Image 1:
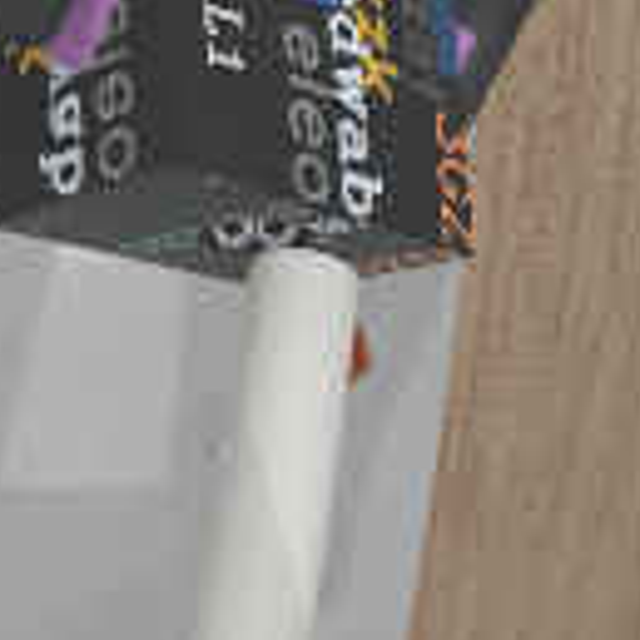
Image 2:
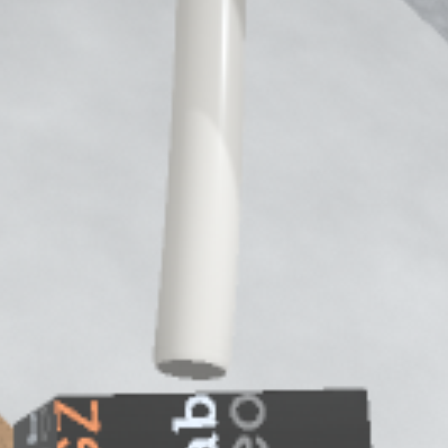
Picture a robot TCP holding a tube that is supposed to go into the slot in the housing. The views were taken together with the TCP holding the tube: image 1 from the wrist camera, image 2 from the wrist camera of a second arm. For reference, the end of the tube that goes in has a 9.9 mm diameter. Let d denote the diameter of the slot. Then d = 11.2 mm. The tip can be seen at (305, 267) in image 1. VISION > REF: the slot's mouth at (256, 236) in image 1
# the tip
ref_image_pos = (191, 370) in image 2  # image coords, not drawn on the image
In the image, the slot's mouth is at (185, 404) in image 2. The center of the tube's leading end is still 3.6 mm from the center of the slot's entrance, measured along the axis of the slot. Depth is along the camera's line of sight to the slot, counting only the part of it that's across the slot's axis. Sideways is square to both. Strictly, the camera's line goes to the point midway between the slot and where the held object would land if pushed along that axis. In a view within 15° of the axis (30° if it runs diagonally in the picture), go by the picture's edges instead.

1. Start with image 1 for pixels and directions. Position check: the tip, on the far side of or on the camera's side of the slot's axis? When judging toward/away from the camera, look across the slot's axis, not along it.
Camera's side

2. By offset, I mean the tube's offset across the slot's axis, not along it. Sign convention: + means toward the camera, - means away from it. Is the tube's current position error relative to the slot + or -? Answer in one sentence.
The error is +.

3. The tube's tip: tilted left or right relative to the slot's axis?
Right

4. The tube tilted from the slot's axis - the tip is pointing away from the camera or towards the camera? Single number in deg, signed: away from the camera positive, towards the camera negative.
+6

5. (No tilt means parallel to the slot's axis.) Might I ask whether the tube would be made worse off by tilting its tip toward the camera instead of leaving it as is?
No
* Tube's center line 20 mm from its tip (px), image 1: (276, 485)
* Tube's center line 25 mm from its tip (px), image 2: (204, 184)
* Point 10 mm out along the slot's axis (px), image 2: (180, 327)
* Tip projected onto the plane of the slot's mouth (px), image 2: (192, 399)
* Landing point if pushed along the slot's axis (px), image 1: (303, 228)

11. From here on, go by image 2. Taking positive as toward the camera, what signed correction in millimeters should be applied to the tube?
-5 mm
